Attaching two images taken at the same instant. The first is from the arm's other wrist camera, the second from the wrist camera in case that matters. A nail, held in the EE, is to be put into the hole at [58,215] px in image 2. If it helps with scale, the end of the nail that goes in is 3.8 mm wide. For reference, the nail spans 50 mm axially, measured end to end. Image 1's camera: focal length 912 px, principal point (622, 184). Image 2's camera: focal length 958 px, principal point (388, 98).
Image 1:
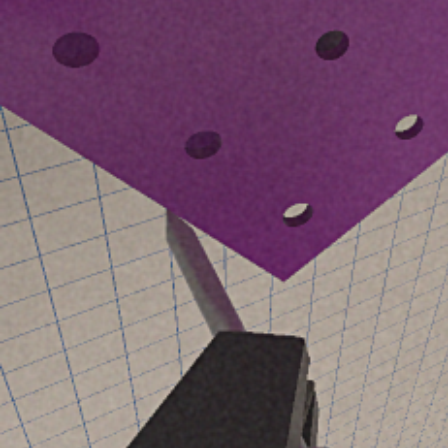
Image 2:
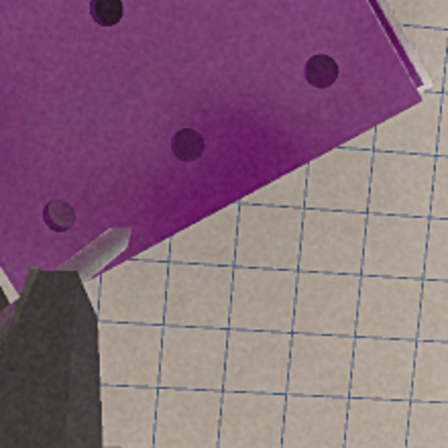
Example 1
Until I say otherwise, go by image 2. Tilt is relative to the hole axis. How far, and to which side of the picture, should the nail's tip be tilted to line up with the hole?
2.7° to the left

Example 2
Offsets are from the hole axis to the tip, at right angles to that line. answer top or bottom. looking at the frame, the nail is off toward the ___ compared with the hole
top

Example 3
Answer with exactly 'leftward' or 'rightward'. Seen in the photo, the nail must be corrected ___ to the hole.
leftward

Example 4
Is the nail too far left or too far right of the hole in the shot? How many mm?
Right, 18 mm
